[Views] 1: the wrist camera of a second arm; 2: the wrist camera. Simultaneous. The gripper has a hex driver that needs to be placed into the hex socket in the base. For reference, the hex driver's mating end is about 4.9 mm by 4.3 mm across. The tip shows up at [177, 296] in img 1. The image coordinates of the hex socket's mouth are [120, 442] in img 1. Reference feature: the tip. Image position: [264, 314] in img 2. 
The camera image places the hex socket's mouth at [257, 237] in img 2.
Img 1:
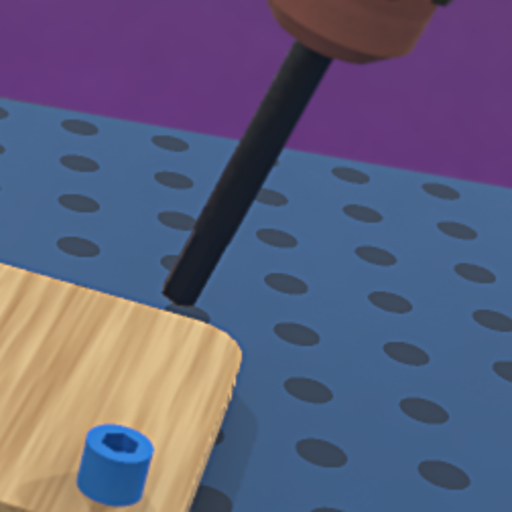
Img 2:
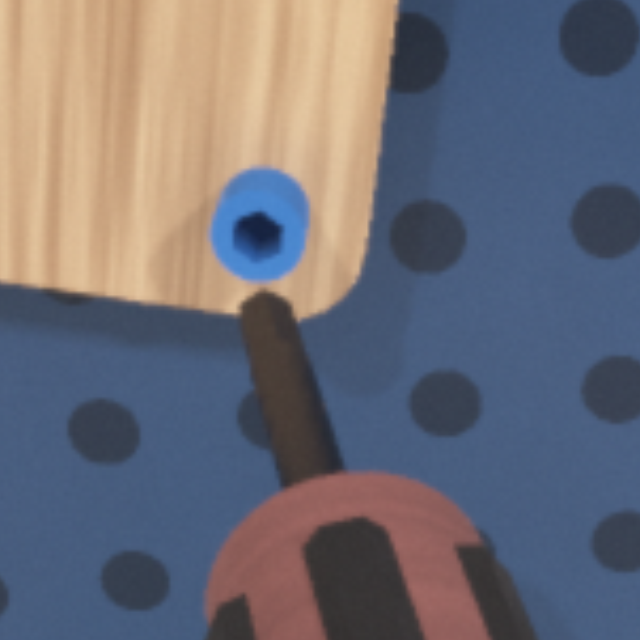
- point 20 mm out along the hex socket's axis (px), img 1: [152, 309]
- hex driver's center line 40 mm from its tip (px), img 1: [326, 27]
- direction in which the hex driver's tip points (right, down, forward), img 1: [-0.35, 0.77, 0.53]
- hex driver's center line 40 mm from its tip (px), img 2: [343, 576]
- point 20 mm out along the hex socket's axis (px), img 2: [236, 318]
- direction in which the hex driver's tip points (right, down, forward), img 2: [-0.22, -0.59, 0.78]
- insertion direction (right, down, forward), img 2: [0.00, -0.54, 0.84]
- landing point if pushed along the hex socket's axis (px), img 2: [285, 225]
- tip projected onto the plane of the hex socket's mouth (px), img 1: [140, 443]
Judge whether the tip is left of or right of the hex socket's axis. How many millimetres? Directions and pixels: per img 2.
right, 2.2 mm
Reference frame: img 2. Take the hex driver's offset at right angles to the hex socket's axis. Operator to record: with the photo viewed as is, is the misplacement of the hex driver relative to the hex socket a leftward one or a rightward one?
Rightward
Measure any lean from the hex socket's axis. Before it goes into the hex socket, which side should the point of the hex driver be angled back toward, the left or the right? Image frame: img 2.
It should be angled back toward the right.
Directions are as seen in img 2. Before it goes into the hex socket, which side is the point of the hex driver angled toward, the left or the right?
It's angled toward the left.
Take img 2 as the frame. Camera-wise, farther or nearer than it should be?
Nearer
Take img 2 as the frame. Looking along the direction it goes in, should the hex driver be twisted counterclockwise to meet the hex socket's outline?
No.
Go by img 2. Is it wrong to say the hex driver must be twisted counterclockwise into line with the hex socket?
Yes
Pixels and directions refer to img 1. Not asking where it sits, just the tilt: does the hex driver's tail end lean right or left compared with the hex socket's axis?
right
